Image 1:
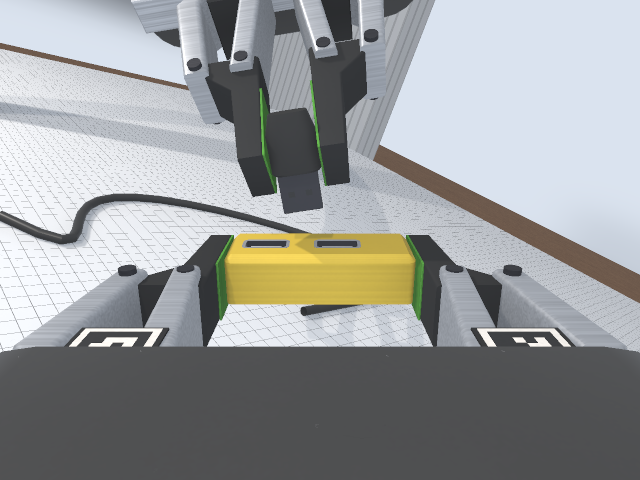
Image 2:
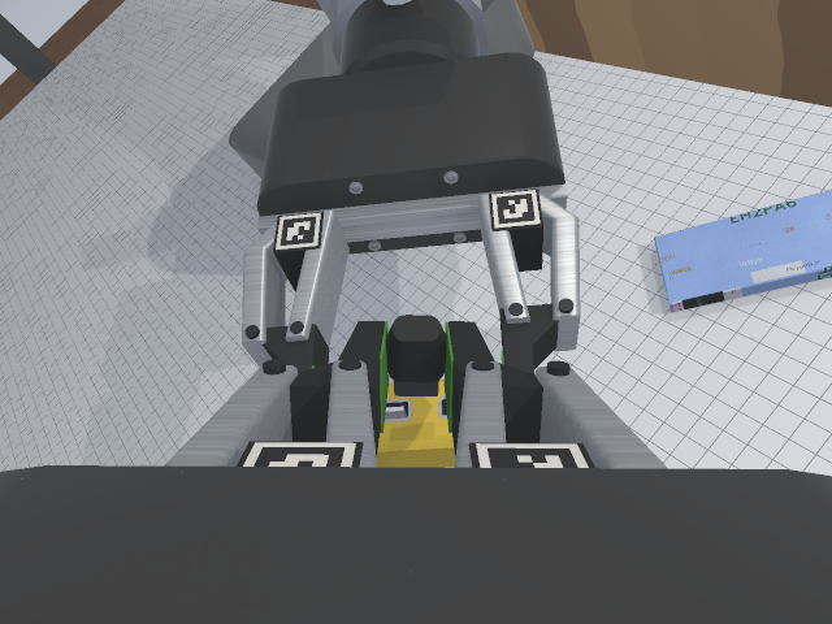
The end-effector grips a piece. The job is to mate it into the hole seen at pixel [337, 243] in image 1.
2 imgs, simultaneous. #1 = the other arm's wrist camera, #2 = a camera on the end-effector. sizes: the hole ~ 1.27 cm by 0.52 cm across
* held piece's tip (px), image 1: (303, 209)
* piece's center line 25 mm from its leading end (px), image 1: (289, 127)
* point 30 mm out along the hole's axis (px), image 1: (338, 149)
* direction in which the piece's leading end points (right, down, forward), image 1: [0.15, 0.92, 0.37]
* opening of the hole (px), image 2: (386, 411)
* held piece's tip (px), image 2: (416, 389)
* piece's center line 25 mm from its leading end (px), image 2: (416, 338)
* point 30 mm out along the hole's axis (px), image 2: (364, 358)
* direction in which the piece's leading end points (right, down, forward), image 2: [0.00, 0.59, 0.81]
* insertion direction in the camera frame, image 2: [0.15, 0.57, 0.81]
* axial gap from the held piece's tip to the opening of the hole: 12 mm
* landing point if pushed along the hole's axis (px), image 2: (422, 408)
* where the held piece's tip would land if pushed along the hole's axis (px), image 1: (304, 244)
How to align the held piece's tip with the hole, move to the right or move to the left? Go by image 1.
right
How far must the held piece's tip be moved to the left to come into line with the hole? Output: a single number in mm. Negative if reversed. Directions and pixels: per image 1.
-10
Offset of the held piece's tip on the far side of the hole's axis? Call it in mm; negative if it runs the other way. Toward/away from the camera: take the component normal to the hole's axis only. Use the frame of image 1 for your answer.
0
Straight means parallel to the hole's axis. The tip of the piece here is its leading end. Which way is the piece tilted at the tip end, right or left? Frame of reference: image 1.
Right
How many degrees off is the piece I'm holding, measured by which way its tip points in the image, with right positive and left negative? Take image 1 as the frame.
9°
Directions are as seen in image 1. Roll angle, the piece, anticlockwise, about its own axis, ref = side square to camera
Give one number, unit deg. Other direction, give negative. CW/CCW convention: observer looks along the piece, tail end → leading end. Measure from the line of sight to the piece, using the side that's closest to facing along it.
-5
